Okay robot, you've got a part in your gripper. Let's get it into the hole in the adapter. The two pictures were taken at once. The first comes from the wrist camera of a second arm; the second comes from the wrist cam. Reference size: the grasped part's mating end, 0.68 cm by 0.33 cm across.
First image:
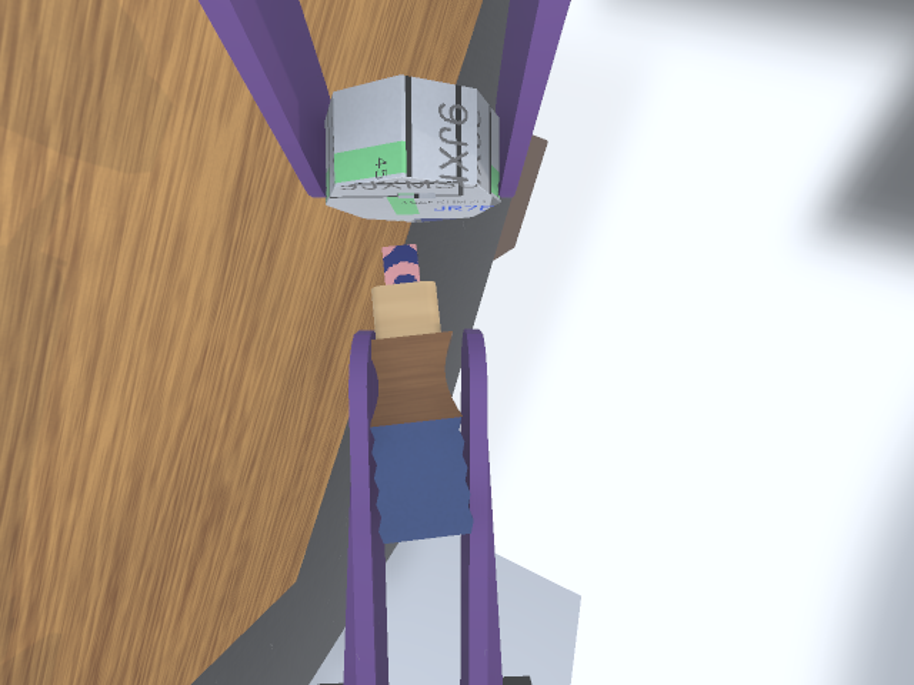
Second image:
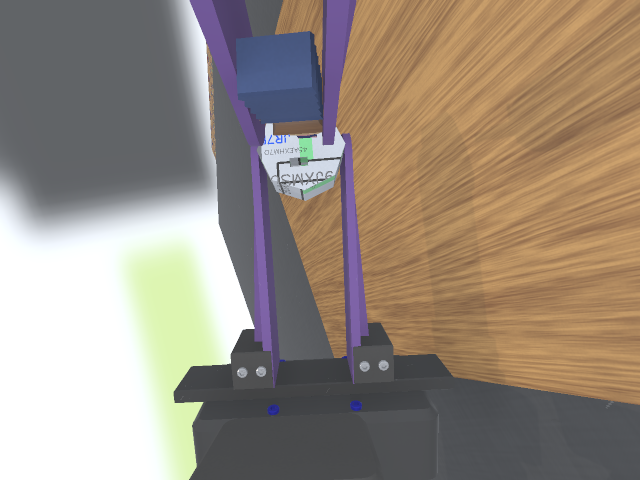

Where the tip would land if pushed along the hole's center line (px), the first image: (399, 205)
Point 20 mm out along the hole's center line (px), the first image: (417, 304)
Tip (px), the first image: (399, 248)
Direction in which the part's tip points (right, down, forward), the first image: [-0.11, -0.98, 0.16]
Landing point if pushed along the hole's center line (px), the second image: (308, 143)
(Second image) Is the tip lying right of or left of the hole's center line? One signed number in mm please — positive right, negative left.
+4.3
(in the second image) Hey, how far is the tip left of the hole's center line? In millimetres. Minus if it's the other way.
-4.3
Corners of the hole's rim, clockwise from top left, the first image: (396, 193), (434, 192), (435, 198), (398, 198)
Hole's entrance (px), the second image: (298, 161)
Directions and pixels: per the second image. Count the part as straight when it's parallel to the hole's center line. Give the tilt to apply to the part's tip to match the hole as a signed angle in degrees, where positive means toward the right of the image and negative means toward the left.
-7°
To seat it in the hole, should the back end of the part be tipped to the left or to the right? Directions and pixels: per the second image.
right
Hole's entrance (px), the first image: (416, 195)
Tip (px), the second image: (307, 133)
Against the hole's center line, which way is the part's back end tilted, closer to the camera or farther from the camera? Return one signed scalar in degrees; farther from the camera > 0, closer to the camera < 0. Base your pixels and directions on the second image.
-12
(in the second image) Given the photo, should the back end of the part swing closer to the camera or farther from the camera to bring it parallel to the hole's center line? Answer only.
Farther
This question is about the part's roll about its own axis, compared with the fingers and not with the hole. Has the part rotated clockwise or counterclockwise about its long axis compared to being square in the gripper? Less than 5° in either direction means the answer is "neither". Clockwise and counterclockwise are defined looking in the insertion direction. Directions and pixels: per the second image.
neither
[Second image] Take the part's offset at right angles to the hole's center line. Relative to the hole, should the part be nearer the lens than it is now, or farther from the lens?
Nearer
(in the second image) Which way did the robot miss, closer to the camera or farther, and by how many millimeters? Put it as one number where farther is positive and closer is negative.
+6.9 mm
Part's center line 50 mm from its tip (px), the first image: (425, 505)
